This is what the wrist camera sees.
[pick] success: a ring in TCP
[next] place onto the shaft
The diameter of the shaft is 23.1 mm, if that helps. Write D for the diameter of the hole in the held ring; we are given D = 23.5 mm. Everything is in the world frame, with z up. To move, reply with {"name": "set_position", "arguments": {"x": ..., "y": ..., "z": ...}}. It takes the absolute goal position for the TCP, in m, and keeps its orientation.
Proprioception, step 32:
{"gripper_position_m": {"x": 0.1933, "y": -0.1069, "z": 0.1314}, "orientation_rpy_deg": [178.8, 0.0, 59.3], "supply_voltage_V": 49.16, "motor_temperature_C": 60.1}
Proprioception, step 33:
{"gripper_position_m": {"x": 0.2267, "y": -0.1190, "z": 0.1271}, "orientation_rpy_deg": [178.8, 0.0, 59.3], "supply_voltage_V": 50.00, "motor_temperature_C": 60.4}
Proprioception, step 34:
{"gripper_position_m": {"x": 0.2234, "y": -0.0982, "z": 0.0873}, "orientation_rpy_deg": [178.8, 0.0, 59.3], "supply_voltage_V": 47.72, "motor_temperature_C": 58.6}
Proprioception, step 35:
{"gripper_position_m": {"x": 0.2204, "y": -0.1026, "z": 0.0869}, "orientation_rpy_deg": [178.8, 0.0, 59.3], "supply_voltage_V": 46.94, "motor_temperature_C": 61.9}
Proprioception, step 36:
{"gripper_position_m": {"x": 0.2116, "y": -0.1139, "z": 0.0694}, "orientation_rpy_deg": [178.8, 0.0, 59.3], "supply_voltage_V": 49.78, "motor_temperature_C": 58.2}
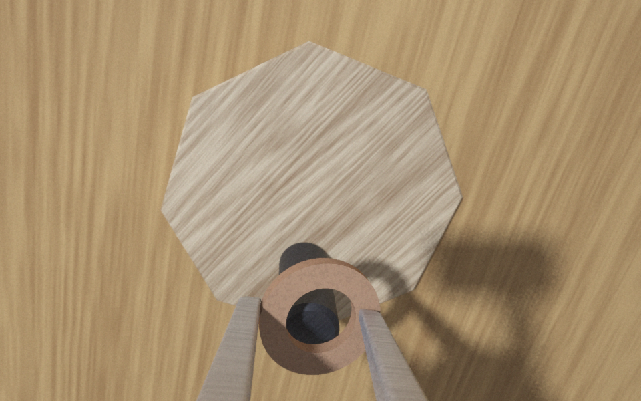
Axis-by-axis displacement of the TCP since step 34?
{"x": -0.0118, "y": -0.0157, "z": -0.0179}
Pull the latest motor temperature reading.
58.2 C
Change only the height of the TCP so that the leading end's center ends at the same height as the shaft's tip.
{"name": "set_position", "arguments": {"x": 0.2116, "y": -0.1139, "z": 0.0639}}
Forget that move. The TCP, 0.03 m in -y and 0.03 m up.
{"name": "set_position", "arguments": {"x": 0.2116, "y": -0.1439, "z": 0.0994}}
